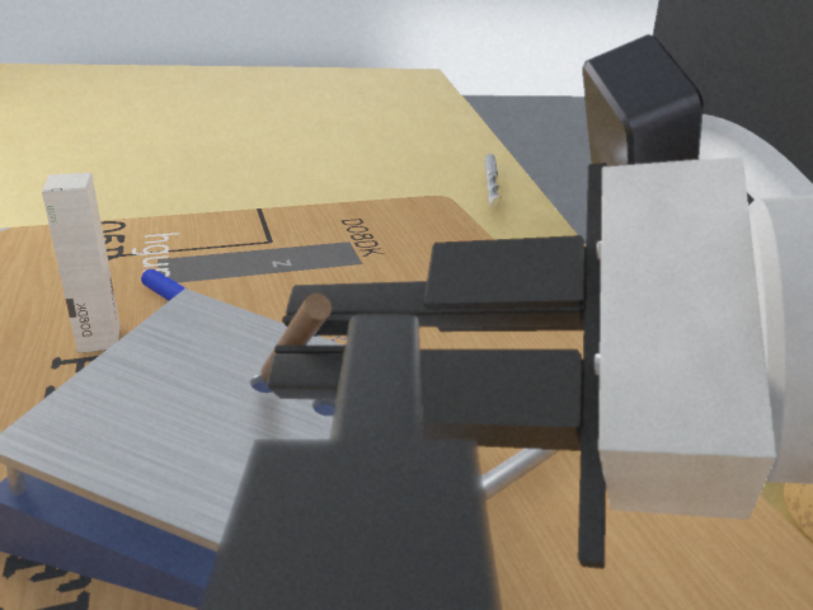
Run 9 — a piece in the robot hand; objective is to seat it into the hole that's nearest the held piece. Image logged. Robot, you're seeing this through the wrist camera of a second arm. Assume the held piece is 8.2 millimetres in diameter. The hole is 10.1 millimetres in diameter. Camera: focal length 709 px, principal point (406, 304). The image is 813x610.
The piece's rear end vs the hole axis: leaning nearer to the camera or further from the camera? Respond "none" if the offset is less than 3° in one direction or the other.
Nearer

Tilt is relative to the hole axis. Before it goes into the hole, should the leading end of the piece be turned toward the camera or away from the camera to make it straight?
toward

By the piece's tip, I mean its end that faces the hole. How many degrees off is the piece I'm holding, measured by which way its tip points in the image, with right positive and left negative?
-10°
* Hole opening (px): (265, 383)
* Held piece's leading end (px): (272, 372)
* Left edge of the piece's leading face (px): (260, 370)
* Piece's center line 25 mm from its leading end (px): (288, 348)
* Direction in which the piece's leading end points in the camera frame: [-0.38, 0.40, 0.83]
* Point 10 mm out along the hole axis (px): (268, 361)
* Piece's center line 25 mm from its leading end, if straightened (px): (280, 315)
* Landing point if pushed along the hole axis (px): (270, 384)
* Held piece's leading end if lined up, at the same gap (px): (266, 371)
